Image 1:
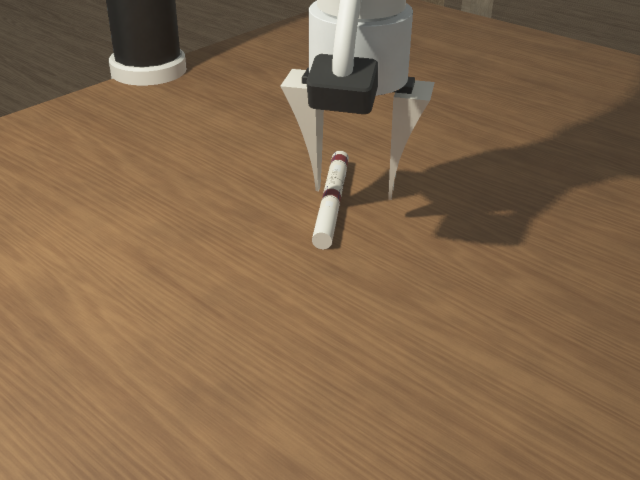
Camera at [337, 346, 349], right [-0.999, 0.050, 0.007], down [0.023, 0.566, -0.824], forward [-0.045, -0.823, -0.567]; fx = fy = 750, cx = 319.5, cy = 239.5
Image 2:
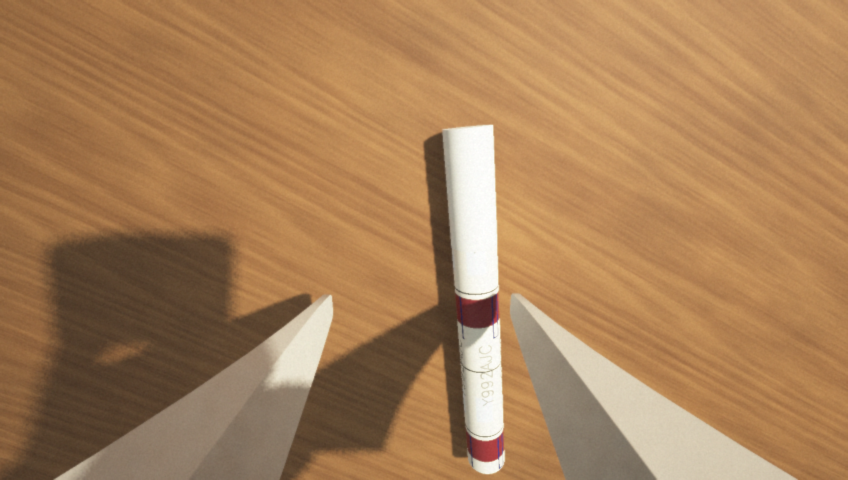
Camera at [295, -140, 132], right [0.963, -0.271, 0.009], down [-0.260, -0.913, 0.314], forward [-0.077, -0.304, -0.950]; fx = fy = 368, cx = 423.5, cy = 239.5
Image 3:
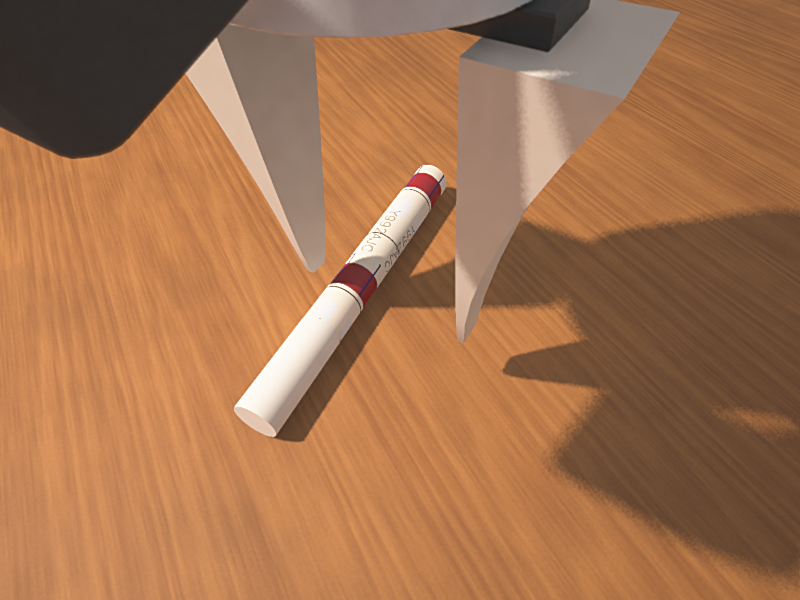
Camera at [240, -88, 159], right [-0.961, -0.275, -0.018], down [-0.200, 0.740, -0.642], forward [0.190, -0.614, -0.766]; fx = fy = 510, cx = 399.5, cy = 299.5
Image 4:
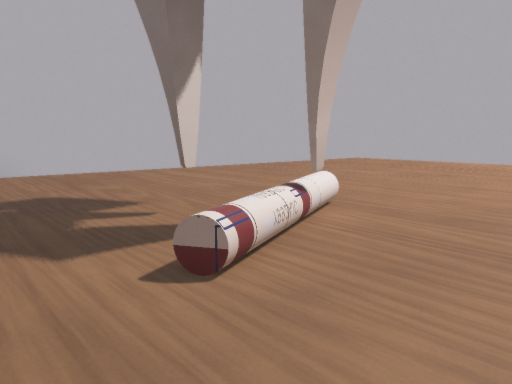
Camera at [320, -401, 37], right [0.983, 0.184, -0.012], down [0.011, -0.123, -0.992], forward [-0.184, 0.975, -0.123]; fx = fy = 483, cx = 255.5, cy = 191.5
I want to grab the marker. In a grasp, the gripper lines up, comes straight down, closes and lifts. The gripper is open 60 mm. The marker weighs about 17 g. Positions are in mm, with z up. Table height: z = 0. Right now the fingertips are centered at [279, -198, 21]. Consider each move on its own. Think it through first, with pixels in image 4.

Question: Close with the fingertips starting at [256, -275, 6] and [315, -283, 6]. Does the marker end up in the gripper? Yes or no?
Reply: Open fingertips: [117, 239] and [324, 254]
Their height above the table: 6 mm
Way in: clear.
The fingers overlap it by 10 mm from their tips.
Width at the pads: 15 mm
Once gripped, the pads press on it head-on.
Weight: about 17 g
Center of mass: [283, 205], 65 mm horizontally from the middle of where it's gripped
The pads can hold that.
Answer: Yes

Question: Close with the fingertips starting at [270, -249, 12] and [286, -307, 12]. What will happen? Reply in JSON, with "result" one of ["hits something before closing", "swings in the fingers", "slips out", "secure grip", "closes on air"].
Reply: Open fingertips: [193, 209] and [181, 253]
Their height above the table: 12 mm
Way in: clear.
The fingers overlap it by 4 mm from their tips.
They meet a corner or a slope.
That's too steep for friction to hold.
Answer: {"result": "slips out"}

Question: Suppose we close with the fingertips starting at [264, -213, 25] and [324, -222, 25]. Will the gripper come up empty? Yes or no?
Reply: Open fingertips: [205, 161] and [356, 162]
Their height above the table: 25 mm
Way in: clear.
Between the pads: nothing. They close 9 mm short of it.
Answer: Yes

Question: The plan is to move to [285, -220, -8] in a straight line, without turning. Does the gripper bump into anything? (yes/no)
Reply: Path of the gripper's tip: [248, 168] to [253, 246]
Height above the table: 21 mm to -8 mm
After 28 mm, a finger hits the table at [326, 230].
Answer: yes

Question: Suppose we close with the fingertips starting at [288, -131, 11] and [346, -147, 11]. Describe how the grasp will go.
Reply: Open fingertips: [288, 177] and [397, 180]
Their height above the table: 11 mm
Way in: clear.
Between the pads: nothing. They close 6 mm to the side of it.
Answer: The fingers miss it, and close on air.

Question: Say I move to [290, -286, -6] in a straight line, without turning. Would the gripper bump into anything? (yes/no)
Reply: Path of the gripper's tip: [248, 168] to [223, 302]
Height above the table: 21 mm to -6 mm
After 73 mm, a finger hits the table at [333, 267].
Answer: yes
